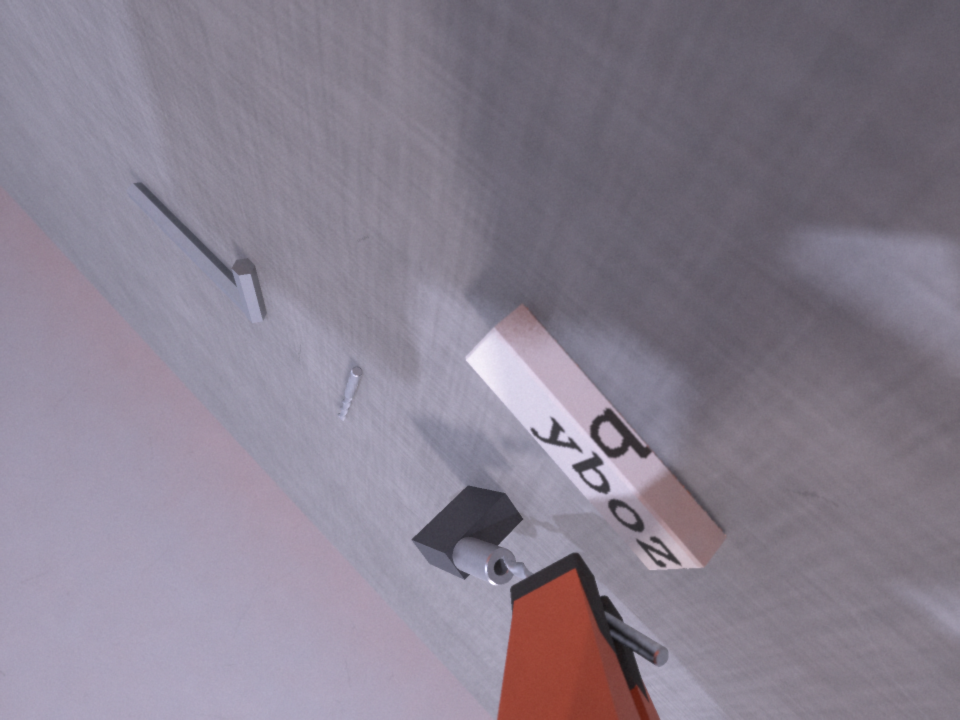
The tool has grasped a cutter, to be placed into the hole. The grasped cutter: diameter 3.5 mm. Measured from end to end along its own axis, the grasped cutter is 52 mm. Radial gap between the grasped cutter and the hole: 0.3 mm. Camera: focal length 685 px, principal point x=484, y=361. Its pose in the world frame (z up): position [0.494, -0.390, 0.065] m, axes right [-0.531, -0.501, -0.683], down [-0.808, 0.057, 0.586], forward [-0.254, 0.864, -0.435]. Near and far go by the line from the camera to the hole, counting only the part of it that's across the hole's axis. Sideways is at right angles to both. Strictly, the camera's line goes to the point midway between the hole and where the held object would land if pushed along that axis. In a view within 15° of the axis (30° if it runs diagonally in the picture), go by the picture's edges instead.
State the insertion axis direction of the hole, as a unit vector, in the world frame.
[0.00, 1.00, 0.00]
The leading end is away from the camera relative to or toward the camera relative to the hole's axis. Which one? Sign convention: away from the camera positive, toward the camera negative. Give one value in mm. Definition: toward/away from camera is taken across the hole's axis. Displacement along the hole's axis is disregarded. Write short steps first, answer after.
Leading end at x=506, y=561, hole at x=501, y=567
Gap along the axis ≈ 4.3 mm
Pushed straight in, it lands at x=497, y=557
Its miss has a component of 7.0 px toward the camera
Scale that way ≈ 3.43 px/mm
Offset = 7.0 / 3.43 = 2.0 mm
Final answer: -2.0
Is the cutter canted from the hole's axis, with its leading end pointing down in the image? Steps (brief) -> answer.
Leading end at x=506, y=561
50 mm back along its center line: x=652, y=651
If it were straight, that would be at x=657, y=616
The difference has a component of 34.8 px down in the image
At about 5.95 px/mm, that's 34.8 / 5.95 = 5.8 mm
Its rear end leans asin(5.8 / 50) = 7° that way, so its leading end points up in the image
Final answer: no
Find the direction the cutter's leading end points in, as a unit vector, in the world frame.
[0.08, 0.99, -0.09]
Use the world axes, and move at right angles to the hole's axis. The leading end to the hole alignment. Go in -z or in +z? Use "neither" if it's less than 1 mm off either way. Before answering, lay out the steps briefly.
Move down in the image ≈ 1.7 mm, along [-0.48, 0.00, 0.88]
Move away from the camera ≈ 2.0 mm, along [-0.88, 0.00, -0.48]
z: 1.7 × 0.88 + 2.0 × -0.48 = 0.5 mm
Final answer: neither
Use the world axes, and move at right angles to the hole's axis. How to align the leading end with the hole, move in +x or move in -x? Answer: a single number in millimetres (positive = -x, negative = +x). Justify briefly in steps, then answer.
Move down in the image ≈ 1.7 mm, along [-0.48, 0.00, 0.88]
Move away from the camera ≈ 2.0 mm, along [-0.88, 0.00, -0.48]
x: 1.7 × -0.48 + 2.0 × -0.88 = -2.6 mm
Final answer: 2.6
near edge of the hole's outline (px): x=494, y=564
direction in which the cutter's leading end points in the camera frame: [-0.48, -0.06, 0.87]
